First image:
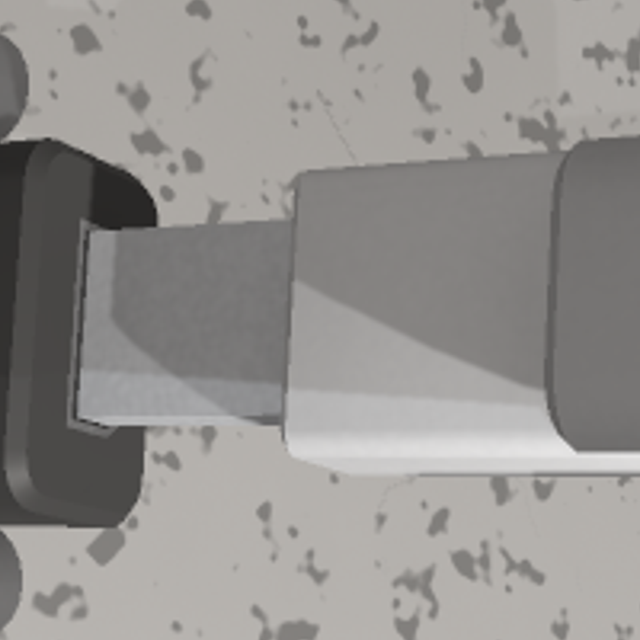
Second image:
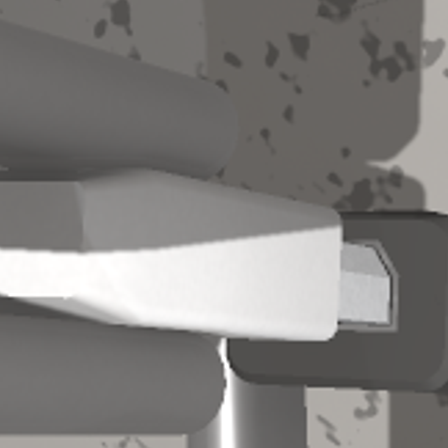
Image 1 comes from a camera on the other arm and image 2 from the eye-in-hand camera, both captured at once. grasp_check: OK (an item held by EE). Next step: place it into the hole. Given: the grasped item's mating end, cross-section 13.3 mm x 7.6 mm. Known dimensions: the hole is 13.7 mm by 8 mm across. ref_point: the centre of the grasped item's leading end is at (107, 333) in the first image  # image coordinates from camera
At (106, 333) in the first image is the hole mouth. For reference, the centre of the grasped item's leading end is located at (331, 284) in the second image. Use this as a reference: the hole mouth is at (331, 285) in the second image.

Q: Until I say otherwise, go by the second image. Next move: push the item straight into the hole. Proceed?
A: Yes. It's lined up and straight, so guide it straight in.
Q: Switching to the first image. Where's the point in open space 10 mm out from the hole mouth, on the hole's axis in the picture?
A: (230, 329)
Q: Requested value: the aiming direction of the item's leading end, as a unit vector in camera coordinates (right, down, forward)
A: [-0.81, 0.01, 0.58]
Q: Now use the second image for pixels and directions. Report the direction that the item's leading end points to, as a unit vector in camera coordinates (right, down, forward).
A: [0.55, 0.06, 0.83]
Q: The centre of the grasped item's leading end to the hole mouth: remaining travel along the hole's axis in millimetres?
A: 0.1 mm
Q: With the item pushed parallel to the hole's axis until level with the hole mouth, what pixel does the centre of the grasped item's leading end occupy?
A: (331, 285)
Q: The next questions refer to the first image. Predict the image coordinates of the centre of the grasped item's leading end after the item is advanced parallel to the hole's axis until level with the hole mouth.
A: (106, 333)
